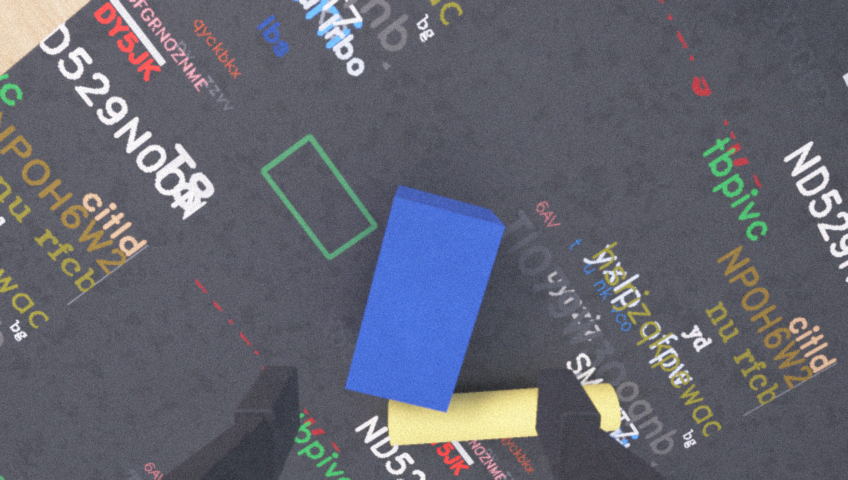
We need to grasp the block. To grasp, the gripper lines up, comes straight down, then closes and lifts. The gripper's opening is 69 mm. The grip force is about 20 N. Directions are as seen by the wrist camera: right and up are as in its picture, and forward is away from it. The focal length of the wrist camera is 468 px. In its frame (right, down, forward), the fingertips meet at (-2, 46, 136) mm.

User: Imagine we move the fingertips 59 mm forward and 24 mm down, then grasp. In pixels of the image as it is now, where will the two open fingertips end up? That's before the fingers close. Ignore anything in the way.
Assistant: (336, 408) and (501, 409)

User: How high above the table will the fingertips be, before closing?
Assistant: 22 mm

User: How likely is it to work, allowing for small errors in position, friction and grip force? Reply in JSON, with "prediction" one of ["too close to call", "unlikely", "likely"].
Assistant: {"prediction": "unlikely"}

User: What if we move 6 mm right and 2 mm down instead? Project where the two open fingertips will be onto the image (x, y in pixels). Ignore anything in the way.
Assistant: (321, 404) and (558, 406)

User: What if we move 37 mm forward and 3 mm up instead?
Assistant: (325, 356) and (512, 358)

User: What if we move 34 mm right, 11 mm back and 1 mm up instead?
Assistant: (417, 409) and (675, 411)

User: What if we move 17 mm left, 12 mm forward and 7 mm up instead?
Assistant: (256, 362) and (474, 364)
